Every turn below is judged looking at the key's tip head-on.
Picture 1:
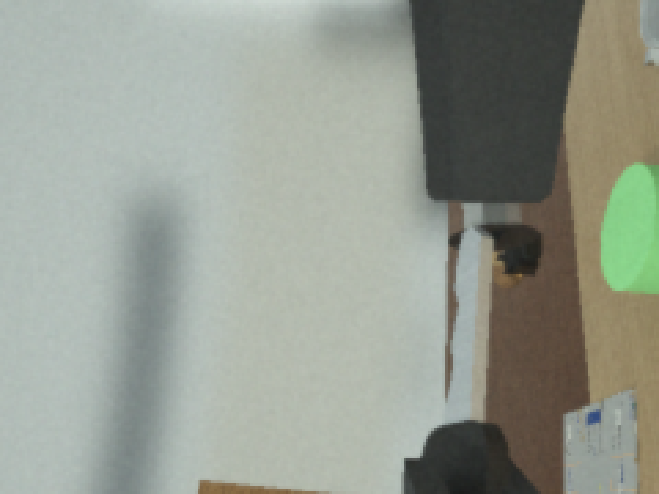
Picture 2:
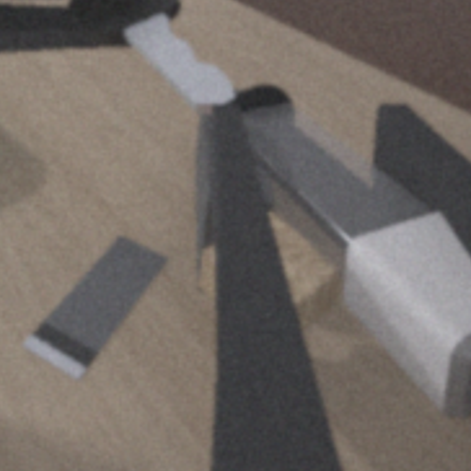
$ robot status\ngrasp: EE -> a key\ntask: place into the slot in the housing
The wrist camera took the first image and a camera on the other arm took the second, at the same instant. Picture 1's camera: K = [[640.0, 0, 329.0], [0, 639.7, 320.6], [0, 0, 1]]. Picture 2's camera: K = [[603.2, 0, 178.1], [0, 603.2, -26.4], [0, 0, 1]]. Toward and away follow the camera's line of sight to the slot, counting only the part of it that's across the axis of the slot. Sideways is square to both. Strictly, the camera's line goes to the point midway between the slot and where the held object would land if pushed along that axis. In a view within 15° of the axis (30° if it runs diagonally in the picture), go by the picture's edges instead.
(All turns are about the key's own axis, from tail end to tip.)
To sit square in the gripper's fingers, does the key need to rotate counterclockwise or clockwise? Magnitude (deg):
15° clockwise
